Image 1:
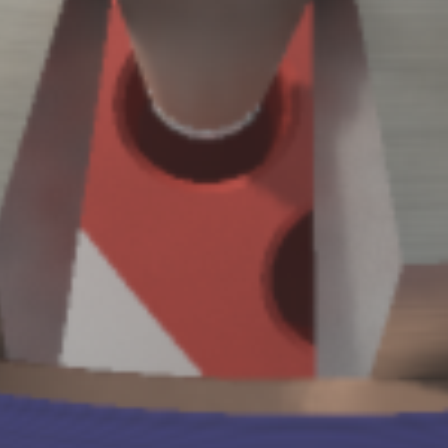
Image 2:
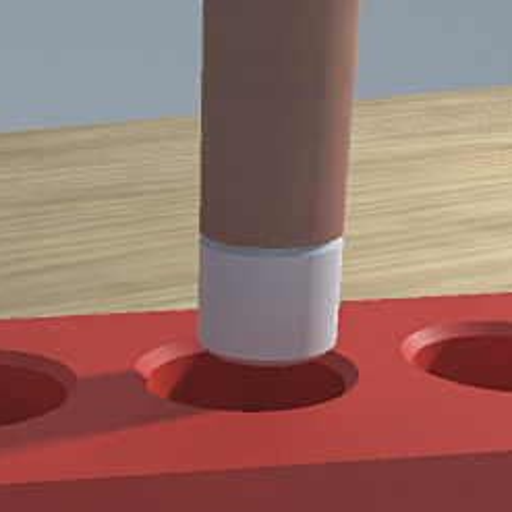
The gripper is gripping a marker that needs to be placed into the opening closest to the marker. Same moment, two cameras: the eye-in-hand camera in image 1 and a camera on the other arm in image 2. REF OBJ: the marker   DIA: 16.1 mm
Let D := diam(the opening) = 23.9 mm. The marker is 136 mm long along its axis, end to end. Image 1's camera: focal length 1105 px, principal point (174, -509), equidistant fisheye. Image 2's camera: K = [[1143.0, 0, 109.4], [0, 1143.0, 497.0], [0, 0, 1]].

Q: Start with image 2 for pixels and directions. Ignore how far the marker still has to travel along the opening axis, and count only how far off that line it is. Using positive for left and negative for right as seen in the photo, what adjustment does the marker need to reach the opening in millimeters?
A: +2.3 mm
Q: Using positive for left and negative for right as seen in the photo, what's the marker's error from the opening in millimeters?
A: -2.3 mm
